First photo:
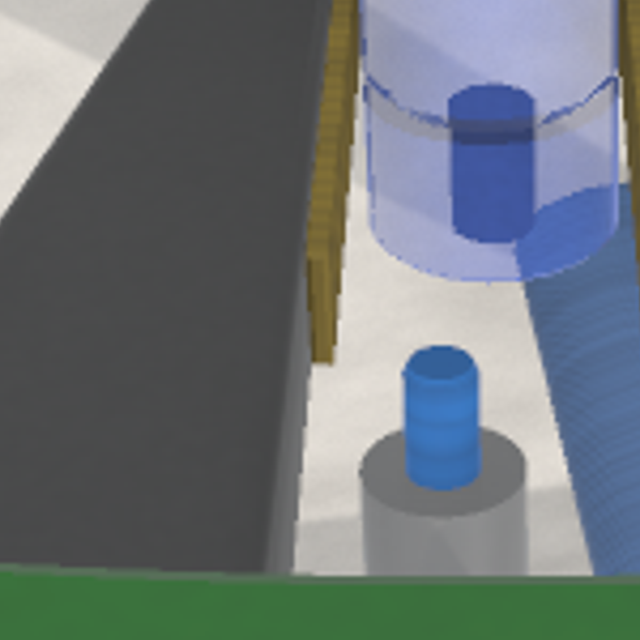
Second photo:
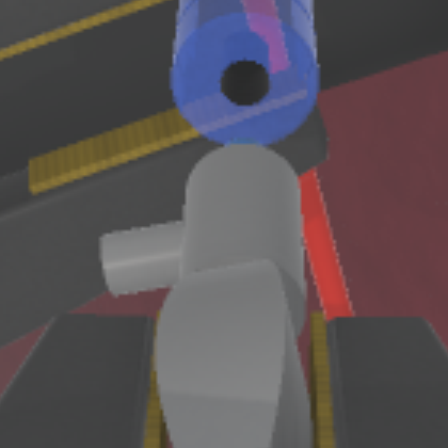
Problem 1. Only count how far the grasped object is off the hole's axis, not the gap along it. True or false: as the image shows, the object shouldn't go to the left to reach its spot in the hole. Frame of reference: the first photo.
True

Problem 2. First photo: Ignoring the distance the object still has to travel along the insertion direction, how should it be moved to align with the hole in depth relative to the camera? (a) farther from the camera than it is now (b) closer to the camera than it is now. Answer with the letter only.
a
